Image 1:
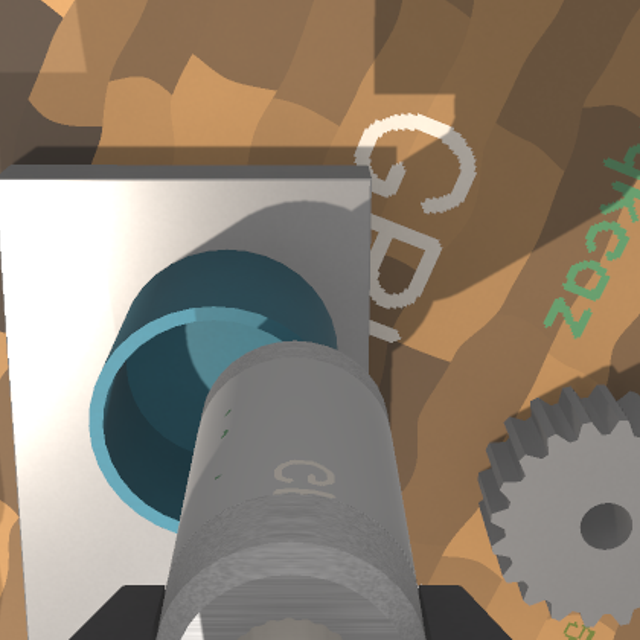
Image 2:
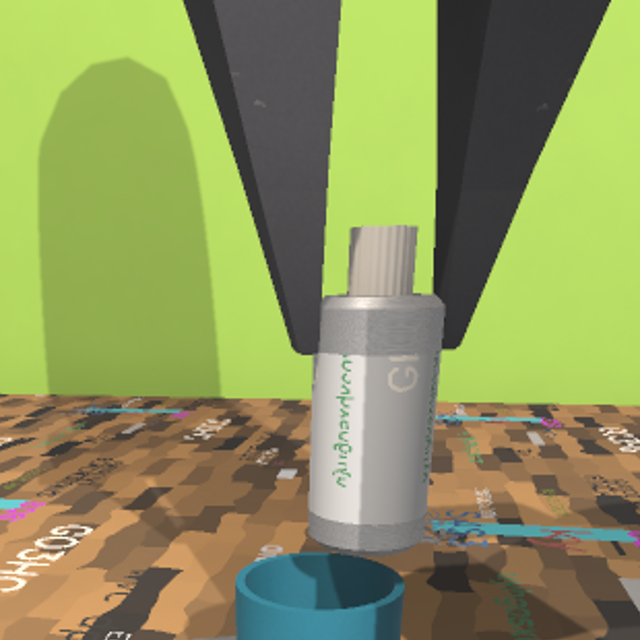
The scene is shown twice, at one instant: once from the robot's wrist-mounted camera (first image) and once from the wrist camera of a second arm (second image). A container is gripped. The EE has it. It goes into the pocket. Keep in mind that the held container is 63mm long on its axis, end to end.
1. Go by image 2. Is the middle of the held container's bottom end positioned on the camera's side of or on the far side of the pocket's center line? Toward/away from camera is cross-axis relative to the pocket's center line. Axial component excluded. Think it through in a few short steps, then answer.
Image 2: leading end at [364, 540], pocket at [319, 580]
Image 1: leading end at [294, 421], pocket at [216, 426]
Let g be the gap along the axis, d the offset away from image 2's camera, and s the offset to the right in image 2
s ≈ 9.7 mm
In image 2 it looks 9.2 mm out along the axis: 0.93 g + 0.36 d - 0.01 s = 9.2
In image 1 it looks -2.4 mm out along the axis: 0.46 g - 0.88 d + 0.12 s = -2.4
Solving: g = 7.0 mm, d = 7.7 mm
So: far side
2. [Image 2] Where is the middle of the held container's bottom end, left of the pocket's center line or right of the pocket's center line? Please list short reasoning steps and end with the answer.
Leading end at [364, 540], pocket at [319, 580]
Gap along the axis ≈ 7.0 mm
Pushed straight in, it lands at [363, 569]
Its miss has a component of 43.3 px right
Scale that way ≈ 4.48 px/mm
Offset = 43.3 / 4.48 = 9.7 mm
So: right
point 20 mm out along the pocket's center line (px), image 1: [203, 499]
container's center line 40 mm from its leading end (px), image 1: [292, 603]
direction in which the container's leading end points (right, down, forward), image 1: [0.00, -0.24, 0.97]
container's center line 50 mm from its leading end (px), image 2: [379, 300]
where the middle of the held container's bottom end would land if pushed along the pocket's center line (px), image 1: [295, 399]
